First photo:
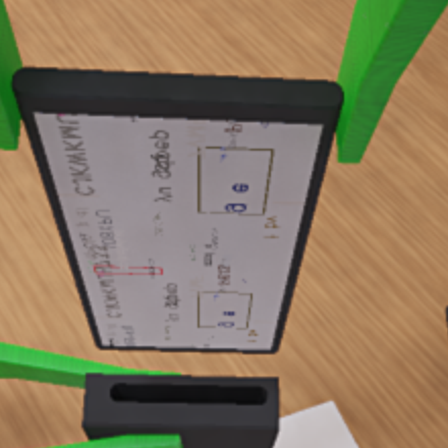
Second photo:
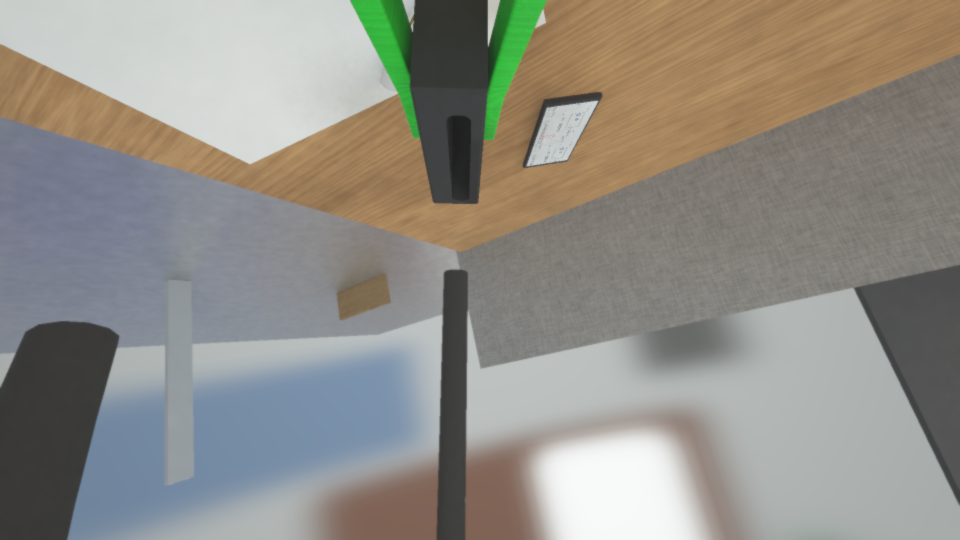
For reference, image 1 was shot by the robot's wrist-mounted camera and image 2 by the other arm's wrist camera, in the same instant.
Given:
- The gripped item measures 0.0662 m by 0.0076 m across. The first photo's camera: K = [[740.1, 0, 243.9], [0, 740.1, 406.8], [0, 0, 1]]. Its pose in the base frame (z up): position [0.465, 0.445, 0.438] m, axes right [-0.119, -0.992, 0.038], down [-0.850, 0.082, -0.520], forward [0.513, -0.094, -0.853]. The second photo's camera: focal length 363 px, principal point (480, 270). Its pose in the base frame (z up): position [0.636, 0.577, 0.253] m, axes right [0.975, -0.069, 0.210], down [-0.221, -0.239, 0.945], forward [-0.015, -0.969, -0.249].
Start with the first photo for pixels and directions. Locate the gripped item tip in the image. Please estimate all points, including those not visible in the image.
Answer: (187, 343)
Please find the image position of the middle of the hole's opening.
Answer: (189, 394)
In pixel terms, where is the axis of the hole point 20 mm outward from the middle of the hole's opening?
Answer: (188, 377)
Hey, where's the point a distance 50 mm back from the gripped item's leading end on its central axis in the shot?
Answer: (185, 274)
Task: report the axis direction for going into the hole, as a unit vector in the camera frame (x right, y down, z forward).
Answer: [-0.06, 0.33, 0.94]
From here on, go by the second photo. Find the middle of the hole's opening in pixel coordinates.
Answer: (459, 167)
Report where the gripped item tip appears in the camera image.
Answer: (457, 289)
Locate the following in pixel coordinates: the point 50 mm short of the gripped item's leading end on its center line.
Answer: (455, 427)
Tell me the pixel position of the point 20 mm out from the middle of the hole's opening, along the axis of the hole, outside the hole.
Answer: (459, 210)
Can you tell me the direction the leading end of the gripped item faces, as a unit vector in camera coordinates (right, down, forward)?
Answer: [0.00, -0.97, 0.24]
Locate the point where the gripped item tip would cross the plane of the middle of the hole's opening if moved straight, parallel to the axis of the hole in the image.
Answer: (459, 167)
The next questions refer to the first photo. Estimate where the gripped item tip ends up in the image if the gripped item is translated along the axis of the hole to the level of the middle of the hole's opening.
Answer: (189, 394)
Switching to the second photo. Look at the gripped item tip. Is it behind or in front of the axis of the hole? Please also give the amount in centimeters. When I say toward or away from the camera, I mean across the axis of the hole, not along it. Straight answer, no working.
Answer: 0.00 cm
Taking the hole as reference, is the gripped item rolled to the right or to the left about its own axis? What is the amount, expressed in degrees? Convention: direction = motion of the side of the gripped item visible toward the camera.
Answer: 0 deg
